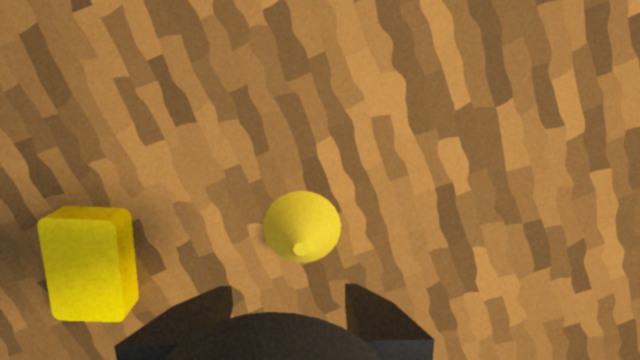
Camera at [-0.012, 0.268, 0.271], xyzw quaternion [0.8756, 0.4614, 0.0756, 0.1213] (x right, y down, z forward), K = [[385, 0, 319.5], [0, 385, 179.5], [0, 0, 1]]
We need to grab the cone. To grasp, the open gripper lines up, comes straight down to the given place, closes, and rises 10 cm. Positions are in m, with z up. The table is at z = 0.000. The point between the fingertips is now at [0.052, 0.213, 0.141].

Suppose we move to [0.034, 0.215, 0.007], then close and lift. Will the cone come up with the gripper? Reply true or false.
false

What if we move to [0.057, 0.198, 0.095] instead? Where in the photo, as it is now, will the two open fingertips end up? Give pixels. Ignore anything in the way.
[232, 266] and [317, 264]

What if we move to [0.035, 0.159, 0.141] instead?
[94, 334] and [205, 332]

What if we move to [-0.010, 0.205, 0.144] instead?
[99, 181] and [226, 179]

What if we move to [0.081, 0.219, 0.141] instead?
[288, 340] and [396, 337]

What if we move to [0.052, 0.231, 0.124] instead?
[274, 249] and [377, 248]

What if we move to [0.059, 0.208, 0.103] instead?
[247, 265] and [336, 264]

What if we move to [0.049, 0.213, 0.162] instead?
[213, 324] and [344, 322]

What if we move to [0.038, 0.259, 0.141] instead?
[309, 201] and [429, 199]
